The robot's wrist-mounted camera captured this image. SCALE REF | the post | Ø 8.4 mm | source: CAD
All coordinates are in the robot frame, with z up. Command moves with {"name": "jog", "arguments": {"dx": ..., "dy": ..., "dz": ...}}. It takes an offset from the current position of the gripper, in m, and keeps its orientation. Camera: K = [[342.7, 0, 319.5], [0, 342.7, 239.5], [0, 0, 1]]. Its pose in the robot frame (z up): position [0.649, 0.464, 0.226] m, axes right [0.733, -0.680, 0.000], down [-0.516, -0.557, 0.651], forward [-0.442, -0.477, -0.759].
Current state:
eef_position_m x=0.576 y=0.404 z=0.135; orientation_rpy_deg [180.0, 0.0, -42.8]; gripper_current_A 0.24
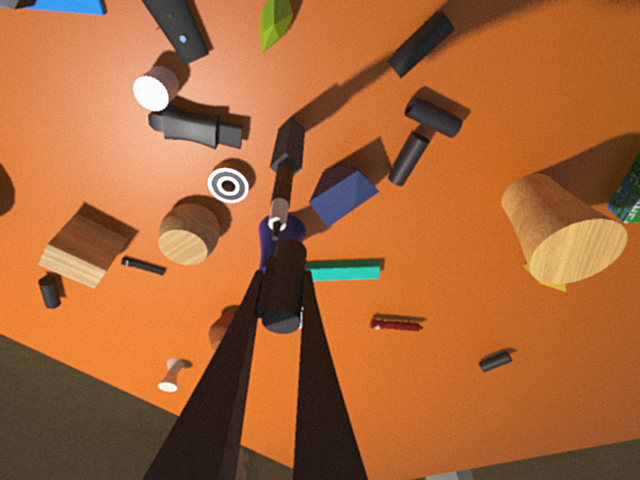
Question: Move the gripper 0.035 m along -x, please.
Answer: {"name": "jog", "arguments": {"dx": -0.035, "dy": 0.000, "dz": 0.000}}

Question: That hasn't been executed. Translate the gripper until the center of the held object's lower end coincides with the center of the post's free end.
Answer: {"name": "jog", "arguments": {"dx": -0.005, "dy": 0.005, "dz": -0.008}}
